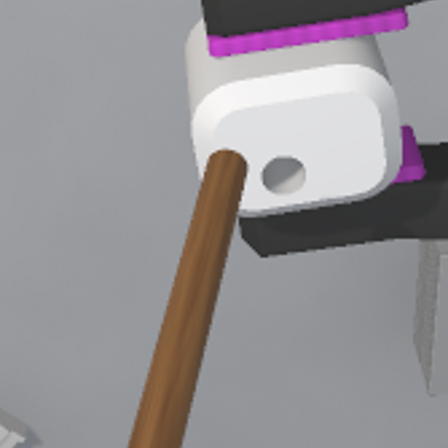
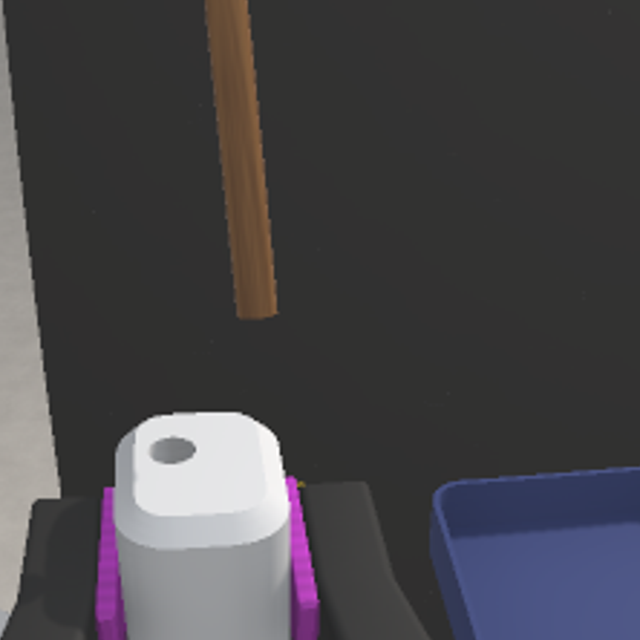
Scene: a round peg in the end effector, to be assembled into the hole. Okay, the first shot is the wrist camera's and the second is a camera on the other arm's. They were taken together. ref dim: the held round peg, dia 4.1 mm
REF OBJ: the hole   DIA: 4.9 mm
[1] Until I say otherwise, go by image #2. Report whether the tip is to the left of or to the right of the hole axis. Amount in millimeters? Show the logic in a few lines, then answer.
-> Tip at (257, 313), hole at (171, 450)
Gap along the axis ≈ 12.3 mm
Pushed straight in, it lands at (259, 416)
Its miss has a component of 89.0 px right
Scale that way ≈ 9.63 px/mm
Offset = 89.0 / 9.63 = 9.2 mm
Final answer: 9.2 mm right
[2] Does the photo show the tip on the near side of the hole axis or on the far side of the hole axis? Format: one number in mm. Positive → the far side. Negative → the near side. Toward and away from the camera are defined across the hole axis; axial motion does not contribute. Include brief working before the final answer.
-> Image #2: tip at (257, 313), hole at (171, 450)
Image #1: tip at (227, 166), hole at (283, 175)
Let g be the gap along the axis, d the offset away from image #2's camera, and s the offset to the right in image #2
s ≈ 9.2 mm
In image #2 it looks 13.1 mm out along the axis: 0.83 g + 0.56 d - 0.03 s = 13.1
In image #1 it looks -5.3 mm across the axis (right is positive): -1.0 d + 0.05 s = -5.3
Solving: g = 12.2 mm, d = 5.8 mm
Final answer: 5.8
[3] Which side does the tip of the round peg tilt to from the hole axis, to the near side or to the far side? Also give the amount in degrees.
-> 13° to the near side
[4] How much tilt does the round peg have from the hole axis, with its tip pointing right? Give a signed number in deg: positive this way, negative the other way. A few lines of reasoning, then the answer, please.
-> Tip at (257, 313)
20 mm back along its center line: (237, 115)
If it were straight, that would be at (252, 123)
The difference has a component of 12.9 px left
At about 10.48 px/mm, that's 12.9 / 10.48 = 1.2 mm
Its back end leans asin(1.2 / 20) = 3° that way, so its tip points right
Final answer: 3
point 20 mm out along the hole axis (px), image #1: (303, 280)
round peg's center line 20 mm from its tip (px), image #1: (194, 295)
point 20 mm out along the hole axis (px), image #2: (159, 271)
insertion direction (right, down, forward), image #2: [0.03, 0.88, 0.47]
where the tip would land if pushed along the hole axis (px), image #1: (220, 108)
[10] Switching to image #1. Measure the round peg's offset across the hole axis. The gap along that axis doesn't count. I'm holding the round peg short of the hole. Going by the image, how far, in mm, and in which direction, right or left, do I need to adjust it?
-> 5.6 mm, right
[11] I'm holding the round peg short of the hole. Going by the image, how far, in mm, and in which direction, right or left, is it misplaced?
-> 5.6 mm, left
